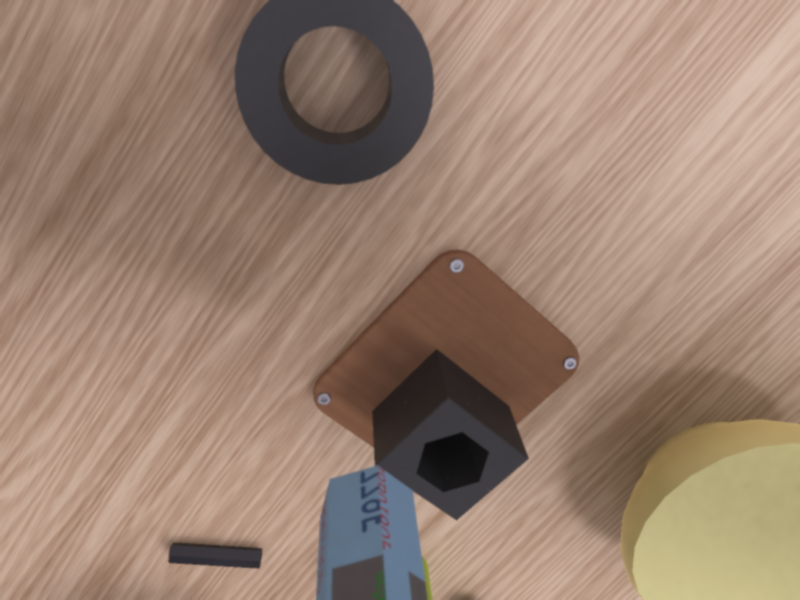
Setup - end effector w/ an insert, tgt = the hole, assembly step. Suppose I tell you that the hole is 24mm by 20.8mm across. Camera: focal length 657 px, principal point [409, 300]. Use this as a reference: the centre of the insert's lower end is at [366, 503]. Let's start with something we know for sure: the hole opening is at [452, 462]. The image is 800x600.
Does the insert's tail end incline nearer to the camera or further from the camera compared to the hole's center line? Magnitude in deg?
1 degree nearer
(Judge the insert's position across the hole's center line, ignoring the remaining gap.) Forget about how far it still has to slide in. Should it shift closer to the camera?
No
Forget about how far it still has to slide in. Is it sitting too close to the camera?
Yes
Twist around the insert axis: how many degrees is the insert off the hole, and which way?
2°, clockwise
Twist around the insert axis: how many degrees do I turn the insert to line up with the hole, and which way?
2°, counterclockwise
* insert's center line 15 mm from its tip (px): [368, 552]
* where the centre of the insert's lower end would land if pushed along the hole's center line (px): [363, 402]
